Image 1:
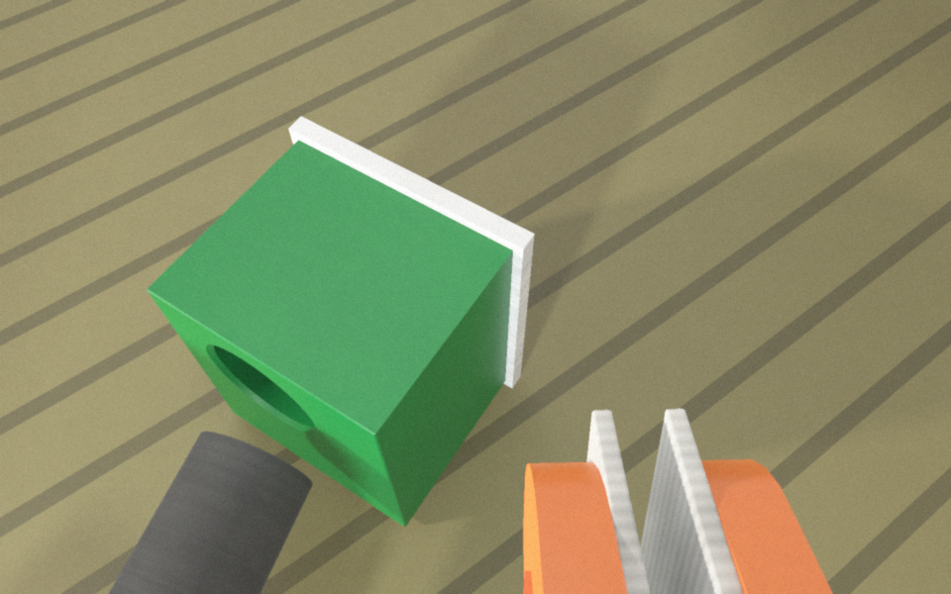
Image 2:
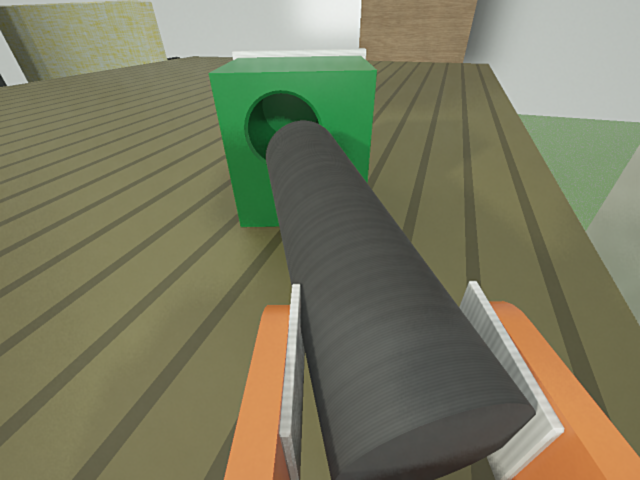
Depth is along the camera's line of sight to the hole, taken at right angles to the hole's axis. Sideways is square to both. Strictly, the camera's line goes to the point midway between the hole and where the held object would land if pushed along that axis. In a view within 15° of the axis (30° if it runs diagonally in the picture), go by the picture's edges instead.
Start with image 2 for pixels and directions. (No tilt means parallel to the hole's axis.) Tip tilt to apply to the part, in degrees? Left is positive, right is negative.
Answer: -12°
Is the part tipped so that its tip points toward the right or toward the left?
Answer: Its tip points toward the left.
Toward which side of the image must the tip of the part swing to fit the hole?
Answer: Right
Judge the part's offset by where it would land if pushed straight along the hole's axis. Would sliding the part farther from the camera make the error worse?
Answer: Yes
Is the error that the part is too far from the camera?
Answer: Yes
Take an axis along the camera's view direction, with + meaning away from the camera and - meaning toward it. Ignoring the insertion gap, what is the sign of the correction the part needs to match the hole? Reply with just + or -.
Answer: -
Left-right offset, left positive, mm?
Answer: -9.7 mm
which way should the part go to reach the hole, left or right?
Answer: left
